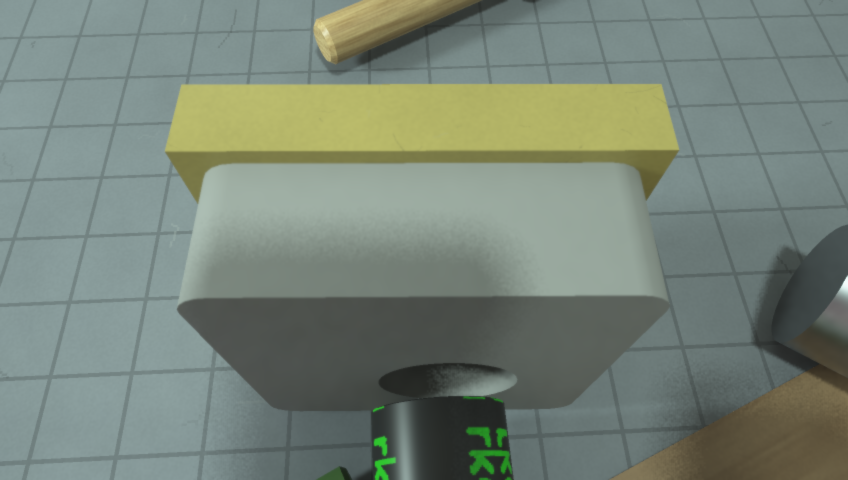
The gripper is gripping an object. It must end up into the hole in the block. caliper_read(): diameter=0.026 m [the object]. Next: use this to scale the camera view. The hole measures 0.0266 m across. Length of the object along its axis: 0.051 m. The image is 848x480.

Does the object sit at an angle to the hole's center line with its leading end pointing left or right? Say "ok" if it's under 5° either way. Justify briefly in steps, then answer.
Leading end at (437, 407)
10 mm back along its center line: (441, 461)
If it were straight, that would be at (438, 461)
The difference has a component of 3.0 px right
At about 5.33 px/mm, that's 3.0 / 5.33 = 0.6 mm
Its rear end leans asin(0.6 / 10) = 3° that way, so its leading end points left
So: ok
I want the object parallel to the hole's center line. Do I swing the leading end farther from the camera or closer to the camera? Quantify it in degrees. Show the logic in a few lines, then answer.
Leading end at (437, 407)
10 mm back along its center line: (441, 461)
If it were straight, that would be at (438, 461)
The difference has a component of 0.5 px farther from the camera
At about 0.74 px/mm, that's 0.5 / 0.74 = 0.7 mm
Its rear end leans asin(0.7 / 10) = 4° that way, so its leading end points closer to the camera
So: 4° farther
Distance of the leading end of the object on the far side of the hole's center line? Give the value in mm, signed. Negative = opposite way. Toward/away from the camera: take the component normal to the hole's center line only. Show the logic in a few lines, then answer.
Leading end at (437, 407), hole at (447, 382)
Gap along the axis ≈ 3.7 mm
Pushed straight in, it lands at (437, 388)
Its miss has a component of 5.1 px farther from the camera
Scale that way ≈ 1.3 px/mm
Offset = 5.1 / 1.3 = 3.9 mm
So: 3.9
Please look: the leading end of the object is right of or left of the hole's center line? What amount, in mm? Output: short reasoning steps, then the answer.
Leading end at (437, 407), hole at (447, 382)
Gap along the axis ≈ 3.7 mm
Pushed straight in, it lands at (437, 388)
Its miss has a component of 10.7 px left
Scale that way ≈ 5.12 px/mm
Offset = 10.7 / 5.12 = 2.1 mm
So: 2.1 mm left
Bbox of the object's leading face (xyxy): [370, 394, 503, 417]
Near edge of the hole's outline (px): (447, 363)
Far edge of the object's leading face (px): (437, 416)
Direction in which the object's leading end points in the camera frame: [-0.07, -0.90, 0.42]
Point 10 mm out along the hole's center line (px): (449, 437)
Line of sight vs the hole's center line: 76°
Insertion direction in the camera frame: [-0.01, -0.88, 0.48]
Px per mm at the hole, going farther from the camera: 1.3
